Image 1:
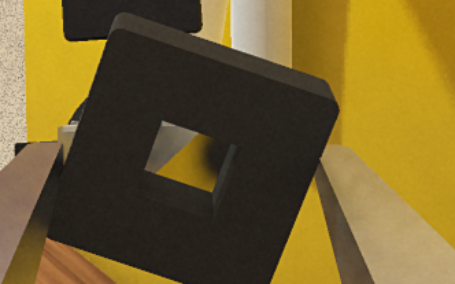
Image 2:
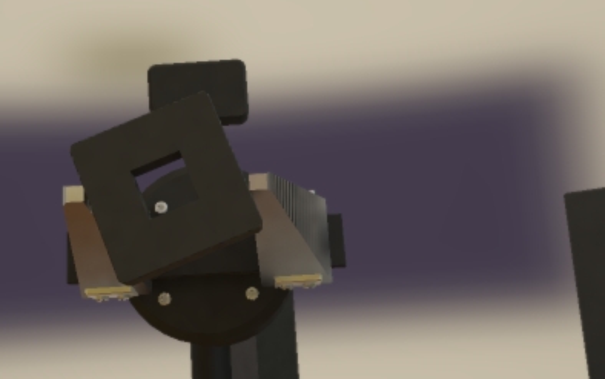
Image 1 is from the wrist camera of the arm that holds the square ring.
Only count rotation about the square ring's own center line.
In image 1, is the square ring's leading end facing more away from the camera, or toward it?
away

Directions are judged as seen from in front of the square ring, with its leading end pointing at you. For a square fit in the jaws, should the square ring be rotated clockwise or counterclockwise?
clockwise

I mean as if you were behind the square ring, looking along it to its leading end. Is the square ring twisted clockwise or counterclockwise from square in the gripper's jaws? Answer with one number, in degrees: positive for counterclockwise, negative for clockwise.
-19

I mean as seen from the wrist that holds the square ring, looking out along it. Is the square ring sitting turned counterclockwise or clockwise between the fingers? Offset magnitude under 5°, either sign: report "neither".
clockwise

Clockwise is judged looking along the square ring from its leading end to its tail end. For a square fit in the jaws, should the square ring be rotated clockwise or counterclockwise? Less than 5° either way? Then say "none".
clockwise
